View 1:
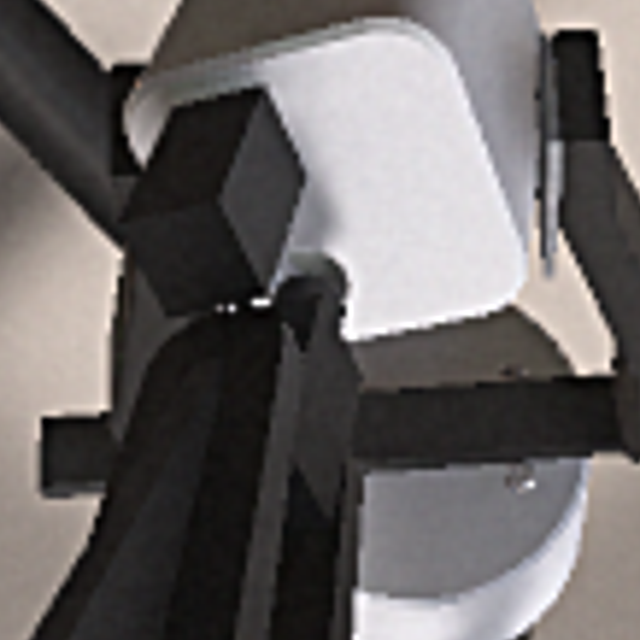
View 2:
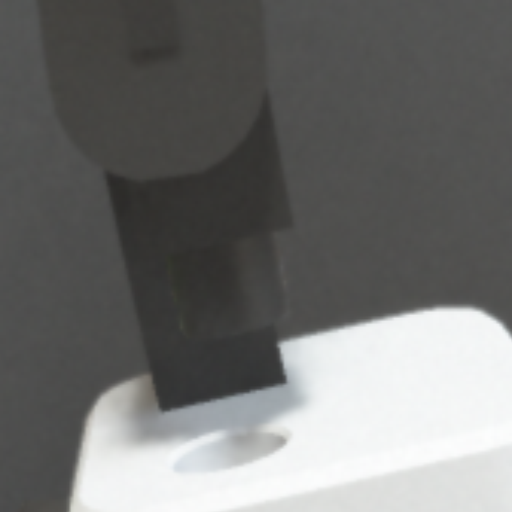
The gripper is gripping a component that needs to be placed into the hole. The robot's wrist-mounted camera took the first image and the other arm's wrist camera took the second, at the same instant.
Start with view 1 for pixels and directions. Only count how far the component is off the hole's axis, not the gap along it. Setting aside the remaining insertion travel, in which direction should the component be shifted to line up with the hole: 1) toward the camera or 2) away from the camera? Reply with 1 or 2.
2
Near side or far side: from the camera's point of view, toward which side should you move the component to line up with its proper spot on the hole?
Far side
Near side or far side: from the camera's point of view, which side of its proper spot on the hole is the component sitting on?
Near side
